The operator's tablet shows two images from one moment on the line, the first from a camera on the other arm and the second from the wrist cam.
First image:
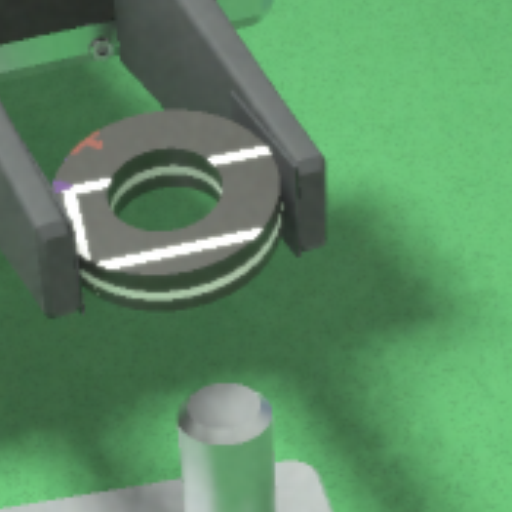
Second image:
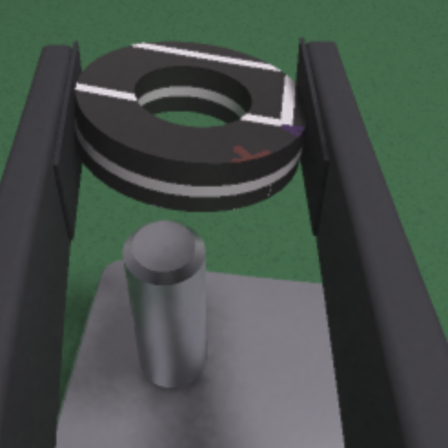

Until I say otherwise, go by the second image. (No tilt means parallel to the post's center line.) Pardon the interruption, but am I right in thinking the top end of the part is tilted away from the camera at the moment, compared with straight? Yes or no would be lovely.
Yes
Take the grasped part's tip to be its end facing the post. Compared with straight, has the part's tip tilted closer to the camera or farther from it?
Closer to the camera.
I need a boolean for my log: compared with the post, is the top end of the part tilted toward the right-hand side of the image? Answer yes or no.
yes
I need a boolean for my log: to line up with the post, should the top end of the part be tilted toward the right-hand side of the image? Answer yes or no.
no
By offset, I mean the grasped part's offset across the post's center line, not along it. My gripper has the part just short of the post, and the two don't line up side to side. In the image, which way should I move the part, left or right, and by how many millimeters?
Left, 5.3 mm
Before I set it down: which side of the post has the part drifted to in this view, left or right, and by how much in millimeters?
Right, 5.3 millimeters
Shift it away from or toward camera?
Away
